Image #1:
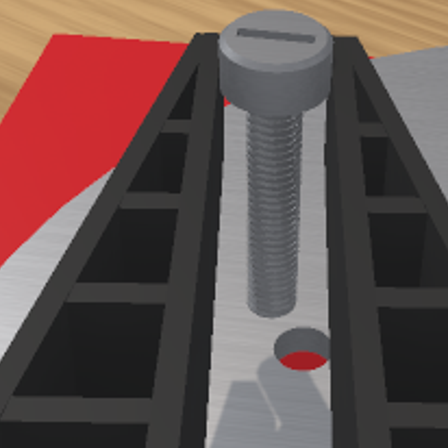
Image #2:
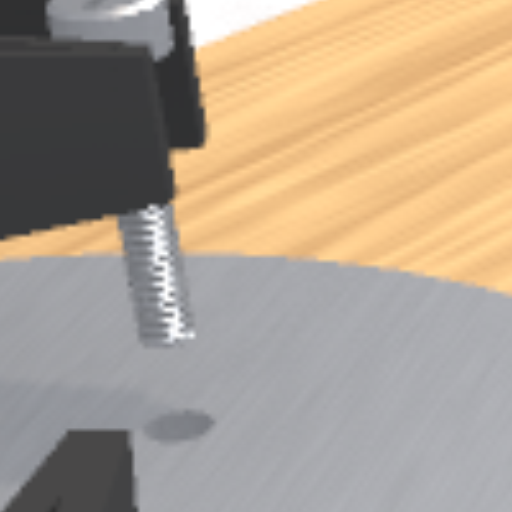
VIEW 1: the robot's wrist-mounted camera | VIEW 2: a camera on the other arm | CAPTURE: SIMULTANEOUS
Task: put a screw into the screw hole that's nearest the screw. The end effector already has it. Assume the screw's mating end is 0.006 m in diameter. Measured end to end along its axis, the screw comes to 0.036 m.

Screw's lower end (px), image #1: (271, 301)
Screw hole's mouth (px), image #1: (303, 348)
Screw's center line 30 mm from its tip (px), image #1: (275, 89)
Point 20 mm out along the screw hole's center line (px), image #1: (302, 223)
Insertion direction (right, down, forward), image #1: [0.01, 0.81, 0.59]
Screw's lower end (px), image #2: (167, 336)
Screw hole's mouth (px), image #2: (179, 426)
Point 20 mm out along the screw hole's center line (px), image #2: (147, 247)
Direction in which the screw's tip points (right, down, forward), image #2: [0.09, 0.83, 0.55]
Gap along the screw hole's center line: 8.6 mm
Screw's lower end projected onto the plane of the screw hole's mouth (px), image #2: (180, 410)
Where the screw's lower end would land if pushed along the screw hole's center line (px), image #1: (272, 352)
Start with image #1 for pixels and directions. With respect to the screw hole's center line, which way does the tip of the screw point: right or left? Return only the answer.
Left
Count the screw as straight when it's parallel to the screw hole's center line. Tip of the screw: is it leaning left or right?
Left.
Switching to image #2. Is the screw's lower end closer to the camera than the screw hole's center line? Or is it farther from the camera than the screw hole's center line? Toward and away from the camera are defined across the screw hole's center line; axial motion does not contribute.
Farther
